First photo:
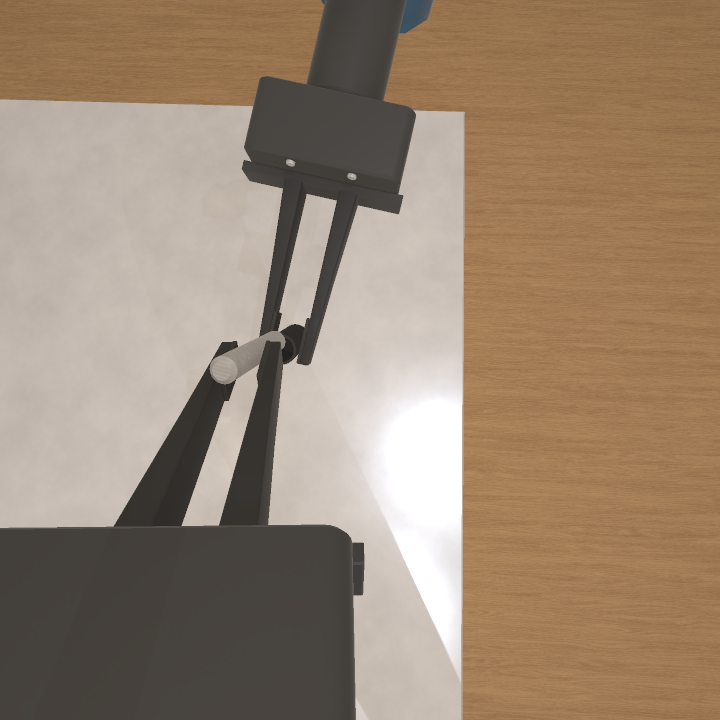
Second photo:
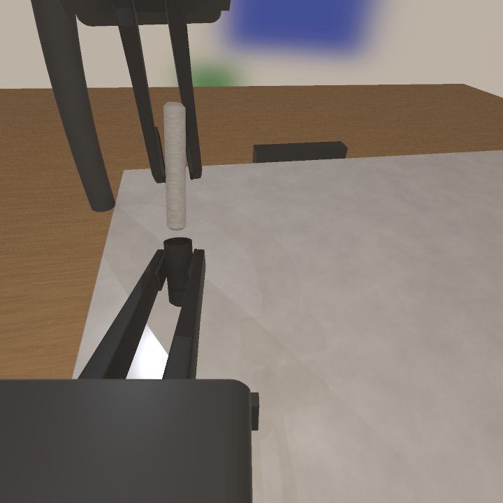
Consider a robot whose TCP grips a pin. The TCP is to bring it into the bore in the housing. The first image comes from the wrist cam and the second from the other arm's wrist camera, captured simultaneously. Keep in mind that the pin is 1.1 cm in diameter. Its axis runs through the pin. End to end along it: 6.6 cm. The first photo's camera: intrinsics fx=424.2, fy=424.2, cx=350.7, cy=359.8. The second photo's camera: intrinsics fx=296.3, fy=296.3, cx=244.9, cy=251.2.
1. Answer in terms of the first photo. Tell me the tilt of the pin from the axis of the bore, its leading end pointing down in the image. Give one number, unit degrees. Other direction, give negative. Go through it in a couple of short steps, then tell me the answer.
Leading end at x=276, y=340
50 mm back along its center line: x=238, y=361
If it were straight, that would be at x=245, y=361
The difference has a component of 0.1 px down in the image
At about 2.38 px/mm, that's 0.1 / 2.38 = 0.0 mm
Its tail end leans asin(0.0 / 50) = 0° that way
=> 0

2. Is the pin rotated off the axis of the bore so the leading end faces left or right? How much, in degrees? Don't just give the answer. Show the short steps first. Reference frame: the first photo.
Leading end at x=276, y=340
50 mm back along its center line: x=238, y=361
If it were straight, that would be at x=245, y=361
The difference has a component of 7.0 px left
At about 2.39 px/mm, that's 7.0 / 2.39 = 2.9 mm
Its tail end leans asin(2.9 / 50) = 3° that way, so its leading end points right
=> 3° right

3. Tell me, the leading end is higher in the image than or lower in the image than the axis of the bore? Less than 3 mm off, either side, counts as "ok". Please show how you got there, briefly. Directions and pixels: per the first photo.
Leading end at x=276, y=340, bore at x=280, y=349
Gap along the axis ≈ 9.5 mm
Pushed straight in, it lands at x=280, y=337
Its miss has a component of 12.0 px up in the image
Scale that way ≈ 1.8 px/mm
Offset = 12.0 / 1.8 = 6.7 mm
=> Higher
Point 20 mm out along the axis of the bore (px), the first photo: x=271, y=357
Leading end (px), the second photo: x=176, y=229
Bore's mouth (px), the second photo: x=177, y=241
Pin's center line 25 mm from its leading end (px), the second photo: x=175, y=185
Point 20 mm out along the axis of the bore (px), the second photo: x=175, y=209
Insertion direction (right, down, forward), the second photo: [0.00, 0.94, 0.34]
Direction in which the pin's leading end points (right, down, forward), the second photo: [-0.06, 0.94, 0.33]
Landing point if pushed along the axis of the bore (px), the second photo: x=177, y=244
